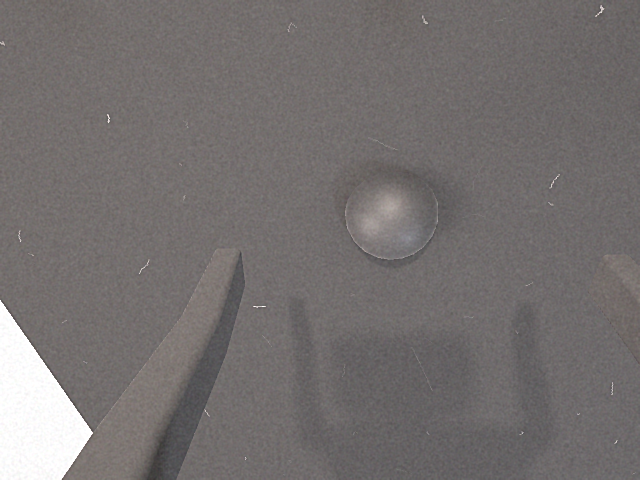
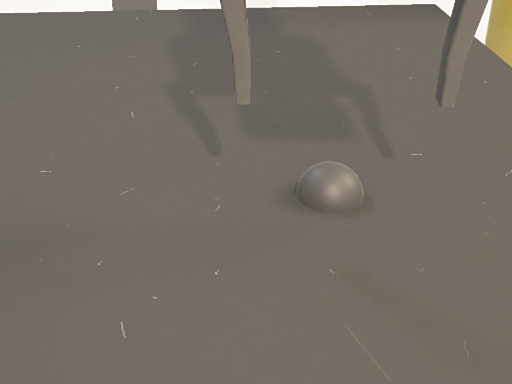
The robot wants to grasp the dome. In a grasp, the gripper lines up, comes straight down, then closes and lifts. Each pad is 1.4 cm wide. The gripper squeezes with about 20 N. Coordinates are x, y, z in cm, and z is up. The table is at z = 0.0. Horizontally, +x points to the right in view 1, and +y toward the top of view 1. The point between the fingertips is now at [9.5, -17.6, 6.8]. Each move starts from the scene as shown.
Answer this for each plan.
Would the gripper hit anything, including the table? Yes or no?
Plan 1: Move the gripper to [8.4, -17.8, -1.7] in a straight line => Yes
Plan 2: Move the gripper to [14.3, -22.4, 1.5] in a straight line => No
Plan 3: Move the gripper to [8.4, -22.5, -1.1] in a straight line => Yes
